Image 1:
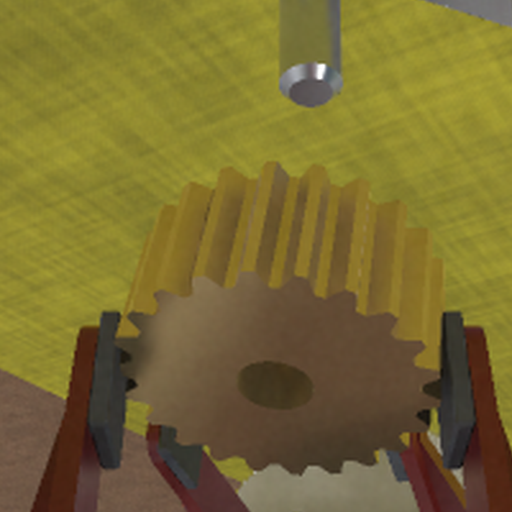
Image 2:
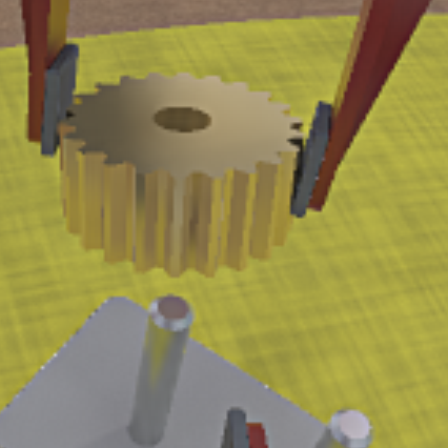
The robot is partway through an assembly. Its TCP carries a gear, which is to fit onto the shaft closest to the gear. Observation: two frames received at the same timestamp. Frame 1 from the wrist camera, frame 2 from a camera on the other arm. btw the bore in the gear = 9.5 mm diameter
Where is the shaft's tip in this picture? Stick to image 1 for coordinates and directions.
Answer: (310, 92)
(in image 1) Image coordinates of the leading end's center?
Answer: (293, 278)
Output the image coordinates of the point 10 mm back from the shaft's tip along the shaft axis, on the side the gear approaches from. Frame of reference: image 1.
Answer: (311, 150)
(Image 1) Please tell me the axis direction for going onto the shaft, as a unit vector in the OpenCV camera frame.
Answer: [0.00, -0.91, 0.41]
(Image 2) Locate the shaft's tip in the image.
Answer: (173, 307)
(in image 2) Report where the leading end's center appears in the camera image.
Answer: (177, 210)
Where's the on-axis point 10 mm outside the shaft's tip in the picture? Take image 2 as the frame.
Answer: (179, 277)
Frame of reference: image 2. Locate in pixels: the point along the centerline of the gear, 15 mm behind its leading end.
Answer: (181, 134)
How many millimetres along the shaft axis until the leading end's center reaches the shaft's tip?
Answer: 29.4 mm
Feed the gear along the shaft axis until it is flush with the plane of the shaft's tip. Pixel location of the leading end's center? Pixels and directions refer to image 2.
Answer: (158, 310)
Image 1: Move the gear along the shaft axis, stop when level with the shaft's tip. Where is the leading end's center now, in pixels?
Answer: (292, 99)
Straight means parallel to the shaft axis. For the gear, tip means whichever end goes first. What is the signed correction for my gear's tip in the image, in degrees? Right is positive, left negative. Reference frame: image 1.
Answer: -7°
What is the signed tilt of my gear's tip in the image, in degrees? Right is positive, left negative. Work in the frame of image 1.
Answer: 7°
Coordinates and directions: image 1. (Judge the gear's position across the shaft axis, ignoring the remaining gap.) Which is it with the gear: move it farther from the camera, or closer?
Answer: Move it closer to the camera, 1.4 mm.
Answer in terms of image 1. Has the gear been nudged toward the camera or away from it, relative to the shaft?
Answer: Away from it
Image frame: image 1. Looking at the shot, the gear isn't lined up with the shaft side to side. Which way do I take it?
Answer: Right
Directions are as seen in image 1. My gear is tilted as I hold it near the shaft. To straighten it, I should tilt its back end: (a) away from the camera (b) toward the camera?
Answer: a
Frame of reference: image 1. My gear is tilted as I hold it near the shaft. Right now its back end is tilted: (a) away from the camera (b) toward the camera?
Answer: b
